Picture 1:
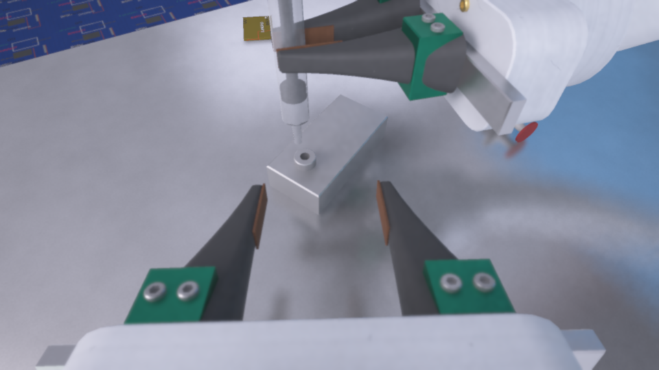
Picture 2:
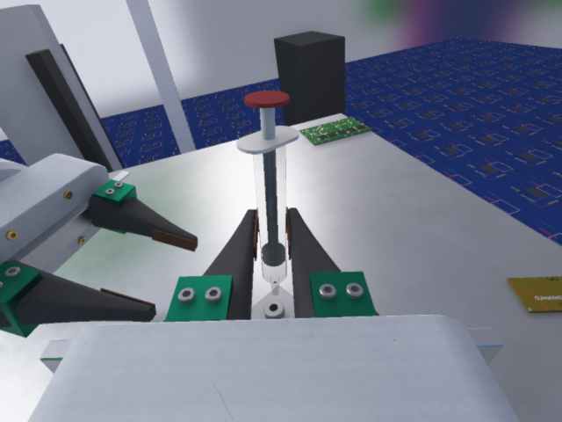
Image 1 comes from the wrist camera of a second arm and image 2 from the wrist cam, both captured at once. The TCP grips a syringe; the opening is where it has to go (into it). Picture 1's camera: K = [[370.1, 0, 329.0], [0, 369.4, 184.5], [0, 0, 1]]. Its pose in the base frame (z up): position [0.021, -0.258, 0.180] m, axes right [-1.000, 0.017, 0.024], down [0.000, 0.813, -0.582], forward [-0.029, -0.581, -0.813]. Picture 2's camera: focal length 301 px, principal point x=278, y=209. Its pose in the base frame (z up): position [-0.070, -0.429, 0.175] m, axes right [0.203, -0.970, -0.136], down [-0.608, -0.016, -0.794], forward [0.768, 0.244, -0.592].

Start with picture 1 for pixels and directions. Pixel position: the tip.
x=298, y=141
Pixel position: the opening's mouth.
x=304, y=156
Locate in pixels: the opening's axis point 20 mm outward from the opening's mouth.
x=303, y=130
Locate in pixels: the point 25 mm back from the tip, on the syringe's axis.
x=294, y=101
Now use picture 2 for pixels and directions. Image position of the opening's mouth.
x=273, y=307
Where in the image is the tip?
x=275, y=292
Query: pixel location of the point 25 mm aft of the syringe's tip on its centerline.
x=274, y=261
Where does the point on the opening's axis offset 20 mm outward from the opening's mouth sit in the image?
x=268, y=285
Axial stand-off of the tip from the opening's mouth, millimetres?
9.3 mm
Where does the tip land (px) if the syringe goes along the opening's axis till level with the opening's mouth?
x=277, y=303
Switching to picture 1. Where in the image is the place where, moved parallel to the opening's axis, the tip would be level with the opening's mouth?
x=298, y=153
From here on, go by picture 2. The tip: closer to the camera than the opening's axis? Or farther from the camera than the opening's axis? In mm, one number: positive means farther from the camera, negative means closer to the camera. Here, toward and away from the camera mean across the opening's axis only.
+2.2
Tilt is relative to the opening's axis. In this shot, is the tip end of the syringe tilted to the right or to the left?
It's tilted to the left.
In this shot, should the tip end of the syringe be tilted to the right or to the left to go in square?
It should be tilted to the right.
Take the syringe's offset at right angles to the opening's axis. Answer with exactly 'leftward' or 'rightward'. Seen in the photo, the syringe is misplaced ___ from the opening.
rightward
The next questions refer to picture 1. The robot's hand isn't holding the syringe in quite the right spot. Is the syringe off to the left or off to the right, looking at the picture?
It's off to the left.
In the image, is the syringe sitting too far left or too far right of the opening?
Left
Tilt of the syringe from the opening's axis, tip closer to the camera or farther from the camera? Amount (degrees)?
6.4° closer
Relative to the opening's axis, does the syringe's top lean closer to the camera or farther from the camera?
farther
